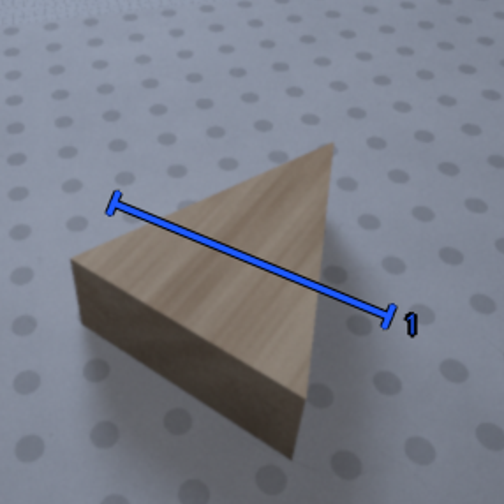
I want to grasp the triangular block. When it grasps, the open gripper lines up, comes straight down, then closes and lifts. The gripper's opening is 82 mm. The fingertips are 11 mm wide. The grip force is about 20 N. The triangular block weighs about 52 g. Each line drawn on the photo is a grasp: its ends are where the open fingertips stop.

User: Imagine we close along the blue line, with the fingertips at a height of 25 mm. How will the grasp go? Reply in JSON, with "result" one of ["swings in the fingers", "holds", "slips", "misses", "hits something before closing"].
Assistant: {"result": "holds"}
